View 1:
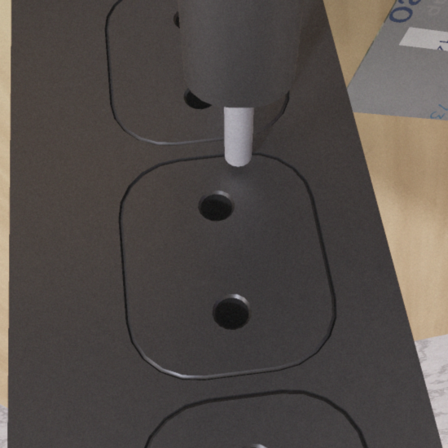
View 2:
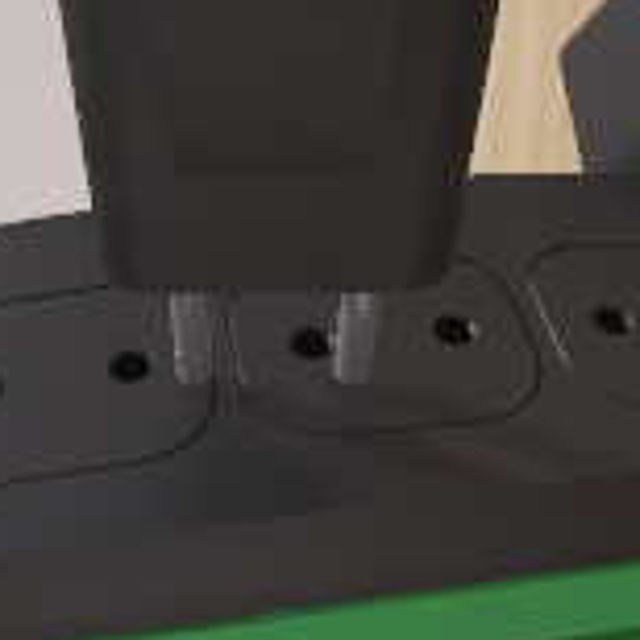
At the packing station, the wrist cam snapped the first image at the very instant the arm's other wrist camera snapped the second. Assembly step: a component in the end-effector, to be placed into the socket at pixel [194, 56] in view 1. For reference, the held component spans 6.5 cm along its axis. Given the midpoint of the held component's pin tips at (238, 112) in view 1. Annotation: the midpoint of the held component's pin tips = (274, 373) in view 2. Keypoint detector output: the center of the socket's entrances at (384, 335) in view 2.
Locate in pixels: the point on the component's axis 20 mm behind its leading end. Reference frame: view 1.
(240, 15)

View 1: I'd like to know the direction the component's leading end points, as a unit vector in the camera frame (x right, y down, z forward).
[0.01, 0.43, 0.90]

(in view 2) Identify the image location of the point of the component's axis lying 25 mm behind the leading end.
(276, 217)

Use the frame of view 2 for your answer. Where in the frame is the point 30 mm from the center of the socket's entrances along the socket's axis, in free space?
(409, 148)

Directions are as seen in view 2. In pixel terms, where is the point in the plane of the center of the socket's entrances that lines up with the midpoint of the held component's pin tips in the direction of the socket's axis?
(273, 382)

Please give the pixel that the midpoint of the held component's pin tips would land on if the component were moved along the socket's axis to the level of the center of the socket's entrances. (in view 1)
(238, 118)

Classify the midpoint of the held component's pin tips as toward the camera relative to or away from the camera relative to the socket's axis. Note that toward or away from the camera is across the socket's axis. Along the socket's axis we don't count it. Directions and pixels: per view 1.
toward

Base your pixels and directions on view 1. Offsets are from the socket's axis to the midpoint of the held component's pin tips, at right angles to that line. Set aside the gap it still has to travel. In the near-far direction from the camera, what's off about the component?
It's too near the camera.

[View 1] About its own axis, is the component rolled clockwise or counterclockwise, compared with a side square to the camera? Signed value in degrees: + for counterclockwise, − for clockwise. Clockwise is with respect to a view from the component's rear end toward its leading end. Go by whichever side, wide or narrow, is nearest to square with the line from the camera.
0

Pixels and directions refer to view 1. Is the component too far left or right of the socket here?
right

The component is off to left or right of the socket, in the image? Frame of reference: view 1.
Right

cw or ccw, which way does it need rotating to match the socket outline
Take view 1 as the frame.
ccw

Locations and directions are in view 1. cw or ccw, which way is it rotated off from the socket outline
cw

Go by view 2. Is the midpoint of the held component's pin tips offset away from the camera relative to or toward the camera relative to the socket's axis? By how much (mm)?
toward, 9.8 mm

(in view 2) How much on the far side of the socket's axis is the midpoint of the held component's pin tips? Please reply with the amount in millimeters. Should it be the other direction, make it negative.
-9.8
